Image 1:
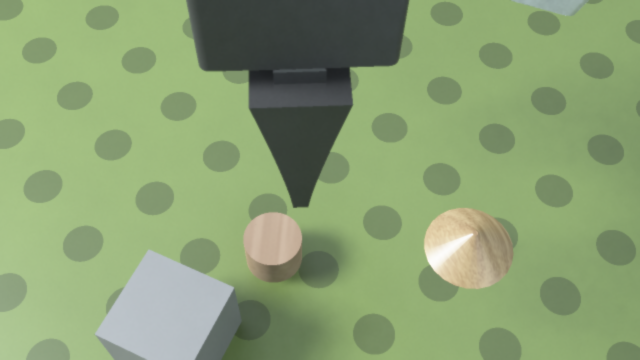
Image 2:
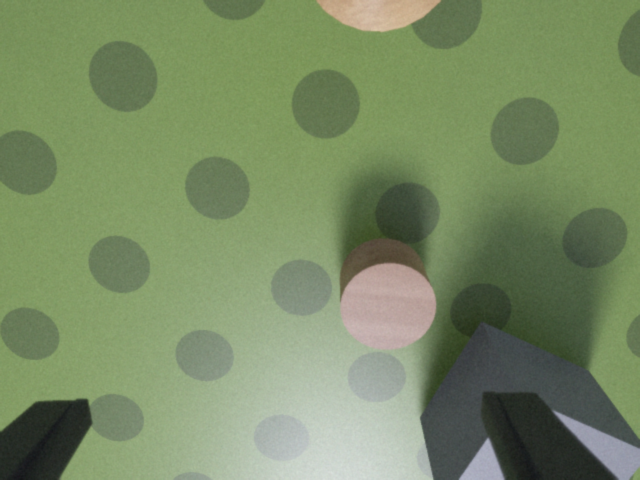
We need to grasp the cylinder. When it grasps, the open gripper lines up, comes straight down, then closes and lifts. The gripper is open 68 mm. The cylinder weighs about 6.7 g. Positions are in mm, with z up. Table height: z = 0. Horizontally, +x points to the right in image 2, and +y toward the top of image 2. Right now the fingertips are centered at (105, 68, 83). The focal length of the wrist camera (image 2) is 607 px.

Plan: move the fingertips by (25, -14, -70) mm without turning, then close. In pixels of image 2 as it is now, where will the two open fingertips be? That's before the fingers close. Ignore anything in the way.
(271, 307) and (506, 302)

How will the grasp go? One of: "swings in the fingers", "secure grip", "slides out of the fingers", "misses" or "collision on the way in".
secure grip
